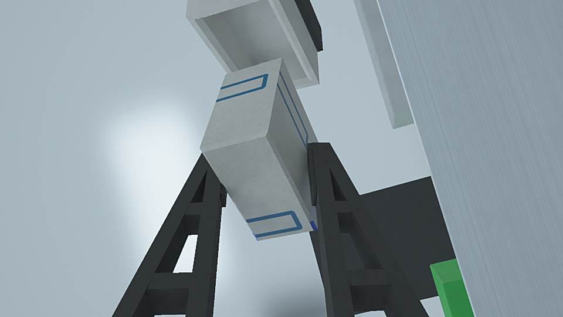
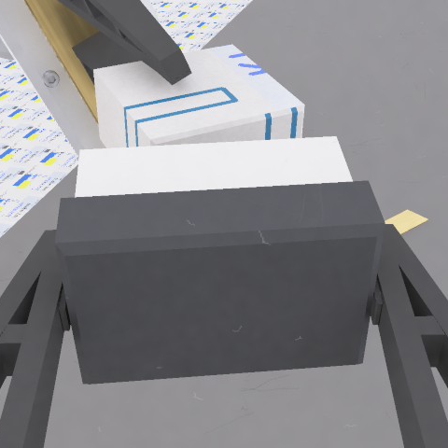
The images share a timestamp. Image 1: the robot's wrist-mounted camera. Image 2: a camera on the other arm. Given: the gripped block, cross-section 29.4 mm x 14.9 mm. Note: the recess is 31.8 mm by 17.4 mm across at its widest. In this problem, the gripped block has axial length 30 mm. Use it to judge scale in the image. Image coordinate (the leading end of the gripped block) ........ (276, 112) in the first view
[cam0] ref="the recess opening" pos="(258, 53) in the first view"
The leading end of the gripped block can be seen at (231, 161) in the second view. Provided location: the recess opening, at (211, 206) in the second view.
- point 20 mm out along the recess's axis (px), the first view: (258, 115)
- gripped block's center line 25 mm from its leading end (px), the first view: (264, 178)
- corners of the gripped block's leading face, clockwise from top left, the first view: (229, 74), (280, 58), (318, 146), (272, 157)
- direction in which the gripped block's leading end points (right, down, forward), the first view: [0.09, -0.65, 0.76]
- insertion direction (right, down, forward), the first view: [-0.02, -0.88, 0.48]
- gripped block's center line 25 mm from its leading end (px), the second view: (174, 100)
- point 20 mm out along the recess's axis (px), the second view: (203, 137)
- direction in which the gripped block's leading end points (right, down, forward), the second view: [0.45, 0.56, -0.69]
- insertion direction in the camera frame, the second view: [0.09, 0.64, -0.76]
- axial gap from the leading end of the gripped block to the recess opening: 17 mm
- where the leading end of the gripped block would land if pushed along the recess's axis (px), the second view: (241, 219)
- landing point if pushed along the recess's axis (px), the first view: (275, 61)
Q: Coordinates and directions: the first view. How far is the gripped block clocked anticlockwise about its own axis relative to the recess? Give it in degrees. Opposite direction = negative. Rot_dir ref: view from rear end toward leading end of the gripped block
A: 2
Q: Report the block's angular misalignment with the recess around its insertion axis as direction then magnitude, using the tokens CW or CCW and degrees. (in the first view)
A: CCW 2
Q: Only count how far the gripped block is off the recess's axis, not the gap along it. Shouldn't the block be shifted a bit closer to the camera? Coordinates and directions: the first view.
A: Yes
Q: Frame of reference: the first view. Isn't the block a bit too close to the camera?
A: No
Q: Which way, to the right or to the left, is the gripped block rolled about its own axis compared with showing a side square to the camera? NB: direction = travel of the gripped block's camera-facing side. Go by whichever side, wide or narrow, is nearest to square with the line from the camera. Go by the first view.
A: left
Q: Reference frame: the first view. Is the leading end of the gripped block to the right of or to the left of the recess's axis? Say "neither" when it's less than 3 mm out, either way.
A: right
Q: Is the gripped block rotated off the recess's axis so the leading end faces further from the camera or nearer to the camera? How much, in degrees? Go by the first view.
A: further, 20 degrees
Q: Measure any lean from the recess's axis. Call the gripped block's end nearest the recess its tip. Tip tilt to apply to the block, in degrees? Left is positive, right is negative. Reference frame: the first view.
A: +7°
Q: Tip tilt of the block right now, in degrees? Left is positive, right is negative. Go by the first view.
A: -7°
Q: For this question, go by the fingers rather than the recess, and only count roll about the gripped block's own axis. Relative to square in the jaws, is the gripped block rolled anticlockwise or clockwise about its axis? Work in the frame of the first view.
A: anticlockwise
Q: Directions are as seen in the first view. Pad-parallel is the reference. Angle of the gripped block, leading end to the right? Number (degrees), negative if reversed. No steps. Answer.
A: 7
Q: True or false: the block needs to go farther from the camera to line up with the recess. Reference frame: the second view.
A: False
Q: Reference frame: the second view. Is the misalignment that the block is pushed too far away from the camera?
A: Yes
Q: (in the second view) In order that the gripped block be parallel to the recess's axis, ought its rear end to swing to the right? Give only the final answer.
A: yes
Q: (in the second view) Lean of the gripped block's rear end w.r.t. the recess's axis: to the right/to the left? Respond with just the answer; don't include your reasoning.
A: left
